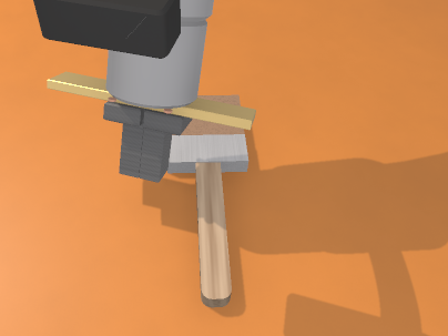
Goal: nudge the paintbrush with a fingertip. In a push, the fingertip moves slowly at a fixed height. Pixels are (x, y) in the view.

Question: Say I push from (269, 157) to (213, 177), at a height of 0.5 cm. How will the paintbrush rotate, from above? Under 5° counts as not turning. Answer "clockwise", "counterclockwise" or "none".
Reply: clockwise
